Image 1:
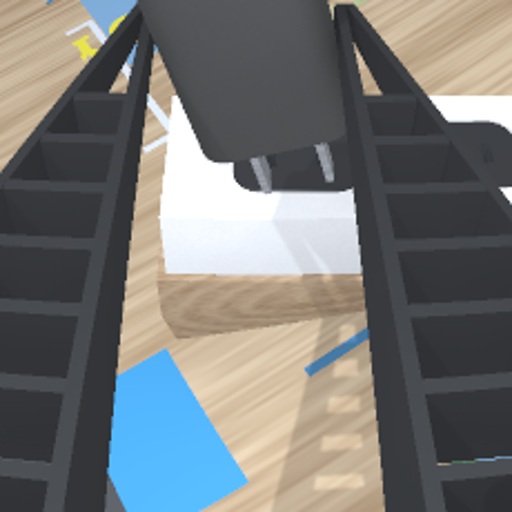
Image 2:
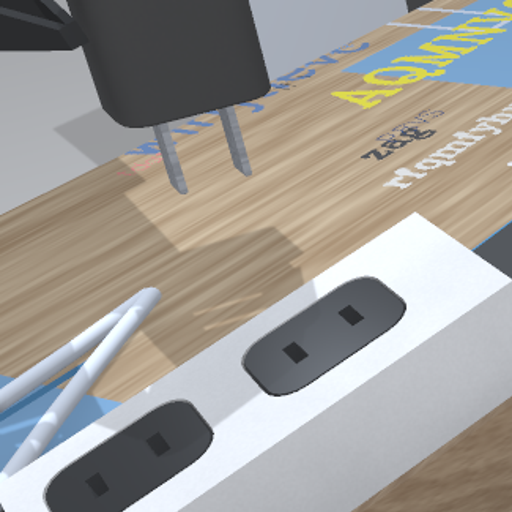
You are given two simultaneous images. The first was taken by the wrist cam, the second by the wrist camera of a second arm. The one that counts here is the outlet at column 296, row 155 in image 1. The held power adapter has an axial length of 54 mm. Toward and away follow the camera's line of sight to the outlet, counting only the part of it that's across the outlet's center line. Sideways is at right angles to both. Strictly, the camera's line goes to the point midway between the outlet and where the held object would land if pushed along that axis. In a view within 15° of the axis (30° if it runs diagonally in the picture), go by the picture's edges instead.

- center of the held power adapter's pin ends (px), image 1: (298, 177)
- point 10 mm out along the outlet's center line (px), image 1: (298, 125)
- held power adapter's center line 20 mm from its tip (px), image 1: (272, 103)
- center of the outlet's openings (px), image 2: (323, 333)
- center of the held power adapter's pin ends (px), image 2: (212, 180)
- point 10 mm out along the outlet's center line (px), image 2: (296, 293)
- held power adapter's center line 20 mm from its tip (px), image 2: (182, 80)
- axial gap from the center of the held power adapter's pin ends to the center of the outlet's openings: 24 mm
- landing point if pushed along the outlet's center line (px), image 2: (275, 276)
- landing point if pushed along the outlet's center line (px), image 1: (293, 252)

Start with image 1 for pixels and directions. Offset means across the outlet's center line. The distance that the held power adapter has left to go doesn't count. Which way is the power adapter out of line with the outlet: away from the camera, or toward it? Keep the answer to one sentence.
It is out of line toward the camera.

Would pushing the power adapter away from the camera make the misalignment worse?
No

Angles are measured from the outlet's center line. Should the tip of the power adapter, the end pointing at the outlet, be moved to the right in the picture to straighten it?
No

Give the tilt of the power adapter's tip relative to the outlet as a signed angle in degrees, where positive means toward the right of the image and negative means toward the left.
+16.4°

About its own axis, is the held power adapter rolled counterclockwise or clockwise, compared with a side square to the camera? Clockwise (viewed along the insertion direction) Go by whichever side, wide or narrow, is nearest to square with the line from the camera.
clockwise

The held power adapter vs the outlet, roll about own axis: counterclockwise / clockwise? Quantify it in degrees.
0.0 deg
